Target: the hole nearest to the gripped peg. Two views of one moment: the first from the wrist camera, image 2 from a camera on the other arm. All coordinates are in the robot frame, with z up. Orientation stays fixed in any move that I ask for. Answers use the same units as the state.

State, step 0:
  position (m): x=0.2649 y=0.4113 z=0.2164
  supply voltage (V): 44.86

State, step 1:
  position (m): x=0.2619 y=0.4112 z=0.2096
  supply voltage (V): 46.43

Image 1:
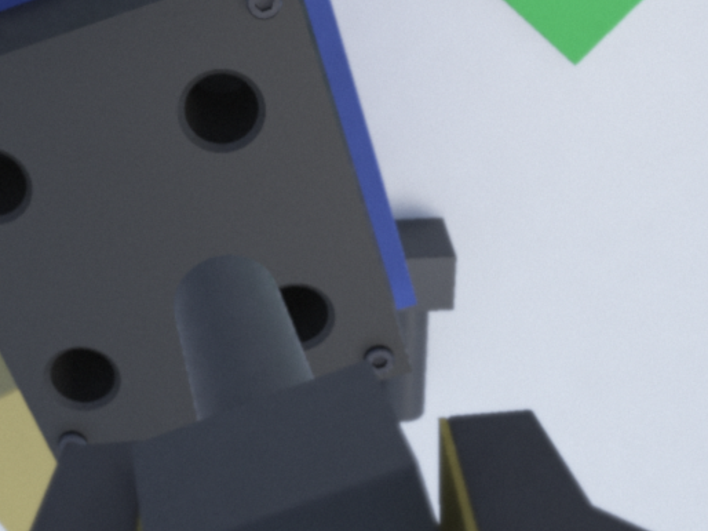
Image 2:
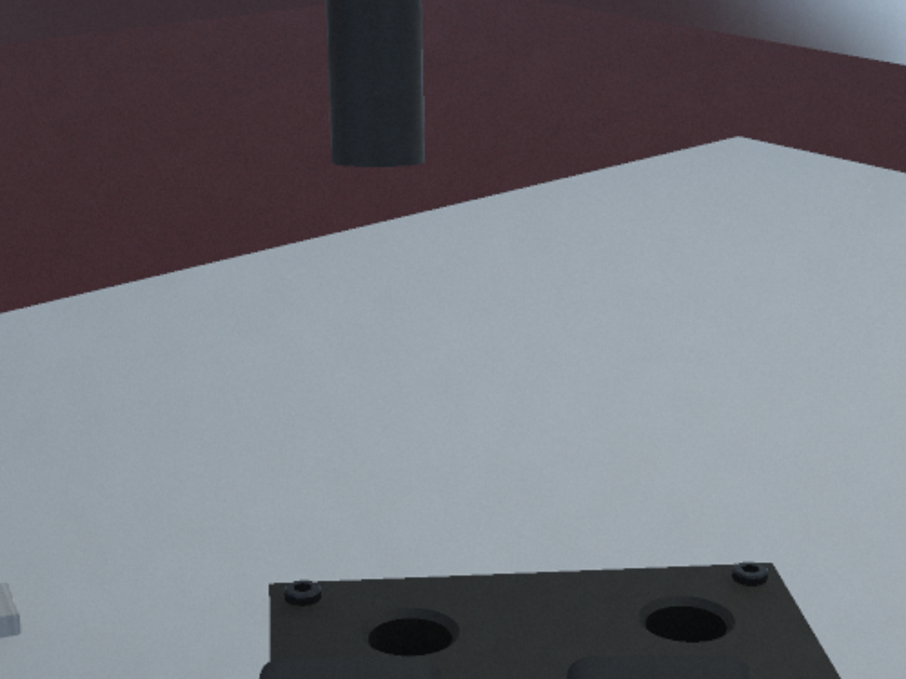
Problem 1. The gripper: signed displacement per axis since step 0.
x=-0.0030 y=-0.0001 z=-0.0068
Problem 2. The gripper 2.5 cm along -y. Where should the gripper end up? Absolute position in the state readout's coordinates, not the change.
x=0.2619 y=0.3862 z=0.2096
